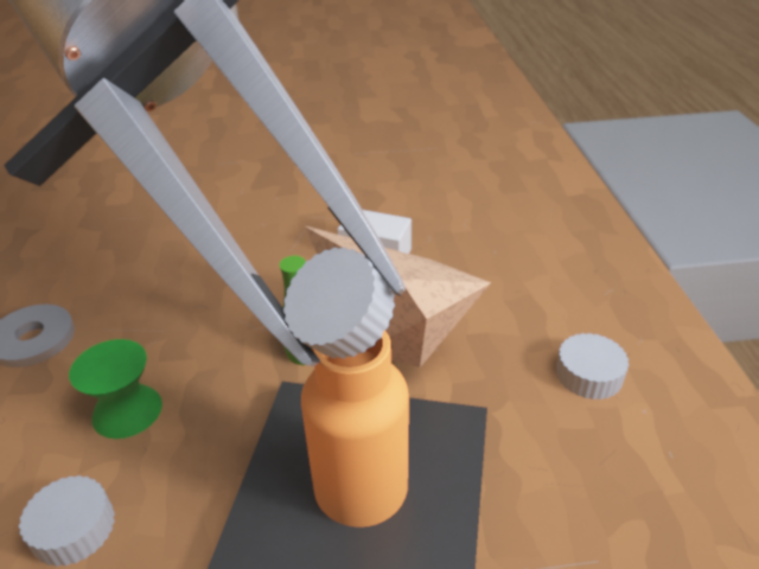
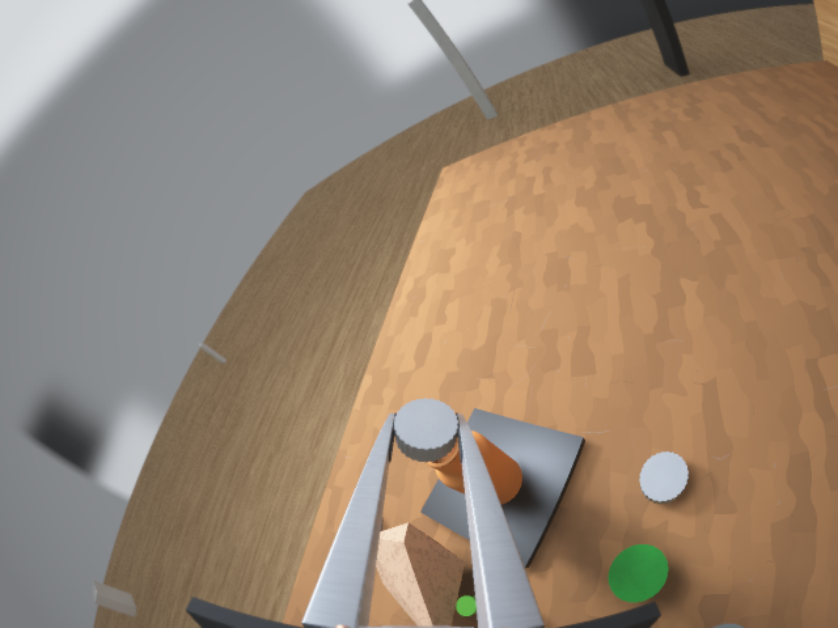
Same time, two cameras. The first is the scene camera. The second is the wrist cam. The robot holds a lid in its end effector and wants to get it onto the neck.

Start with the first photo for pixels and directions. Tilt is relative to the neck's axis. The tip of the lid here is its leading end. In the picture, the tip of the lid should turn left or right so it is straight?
left

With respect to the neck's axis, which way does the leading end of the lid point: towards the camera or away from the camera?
away

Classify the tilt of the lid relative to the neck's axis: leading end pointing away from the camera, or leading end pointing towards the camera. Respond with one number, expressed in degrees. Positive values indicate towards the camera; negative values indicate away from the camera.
-20.7

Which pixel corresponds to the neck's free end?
[351, 343]

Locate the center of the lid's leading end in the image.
[348, 310]

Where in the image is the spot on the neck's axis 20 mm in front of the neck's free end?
[348, 297]

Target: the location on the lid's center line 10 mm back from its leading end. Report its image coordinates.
[332, 298]

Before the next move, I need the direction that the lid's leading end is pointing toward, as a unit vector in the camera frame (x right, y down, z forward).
[0.46, 0.40, 0.79]

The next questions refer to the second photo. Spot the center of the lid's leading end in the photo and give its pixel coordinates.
[425, 436]

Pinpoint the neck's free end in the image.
[440, 445]

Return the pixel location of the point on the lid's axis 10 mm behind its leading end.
[426, 425]

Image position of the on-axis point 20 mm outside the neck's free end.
[420, 432]

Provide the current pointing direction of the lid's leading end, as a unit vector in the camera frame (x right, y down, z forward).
[0.01, 0.81, 0.59]

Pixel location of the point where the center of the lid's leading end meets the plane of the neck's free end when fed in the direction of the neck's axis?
[440, 445]

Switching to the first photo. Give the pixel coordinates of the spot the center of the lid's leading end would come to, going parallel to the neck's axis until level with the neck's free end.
[351, 343]

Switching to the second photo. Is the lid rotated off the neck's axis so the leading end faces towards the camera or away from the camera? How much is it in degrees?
20.6° away

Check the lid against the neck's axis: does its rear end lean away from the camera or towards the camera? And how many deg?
20.6° towards

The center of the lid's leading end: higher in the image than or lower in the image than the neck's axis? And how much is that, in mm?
0 mm
